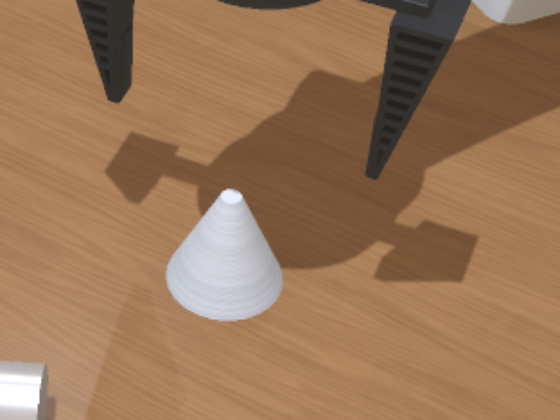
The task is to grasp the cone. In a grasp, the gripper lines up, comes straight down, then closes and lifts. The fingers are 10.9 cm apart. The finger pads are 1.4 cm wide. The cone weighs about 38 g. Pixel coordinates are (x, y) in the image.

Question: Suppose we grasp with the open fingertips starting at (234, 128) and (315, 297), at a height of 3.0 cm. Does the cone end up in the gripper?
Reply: No
